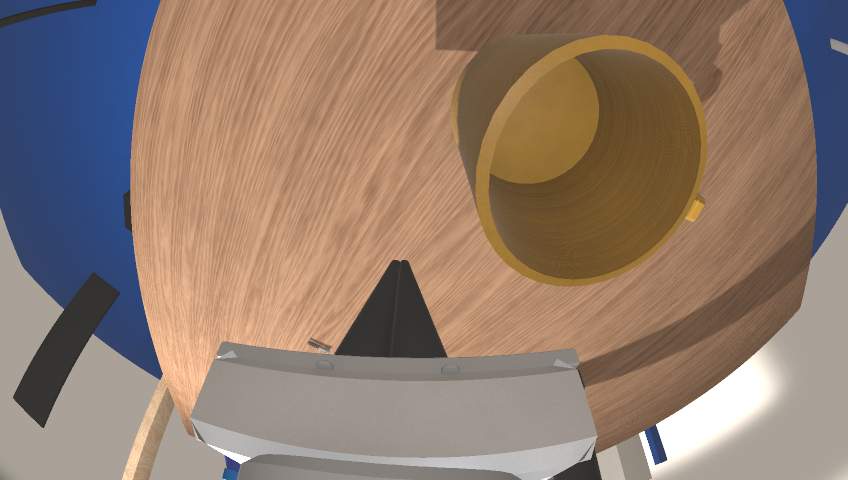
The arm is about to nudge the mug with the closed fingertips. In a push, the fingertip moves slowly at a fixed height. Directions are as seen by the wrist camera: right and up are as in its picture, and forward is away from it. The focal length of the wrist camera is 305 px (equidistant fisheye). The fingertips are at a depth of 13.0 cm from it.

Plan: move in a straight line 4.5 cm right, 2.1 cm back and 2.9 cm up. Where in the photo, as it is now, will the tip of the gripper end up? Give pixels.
[518, 193]

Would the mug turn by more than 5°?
No.

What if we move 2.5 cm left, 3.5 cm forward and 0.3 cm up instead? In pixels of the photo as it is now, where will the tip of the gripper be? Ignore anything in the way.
[359, 255]

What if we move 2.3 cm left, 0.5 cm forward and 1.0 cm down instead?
[352, 287]

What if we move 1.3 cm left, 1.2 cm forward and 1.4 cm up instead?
[374, 233]

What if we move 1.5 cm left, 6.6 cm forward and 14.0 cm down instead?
[391, 439]

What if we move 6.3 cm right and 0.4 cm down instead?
[541, 274]

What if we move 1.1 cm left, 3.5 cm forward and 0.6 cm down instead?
[385, 271]

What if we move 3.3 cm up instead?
[400, 189]
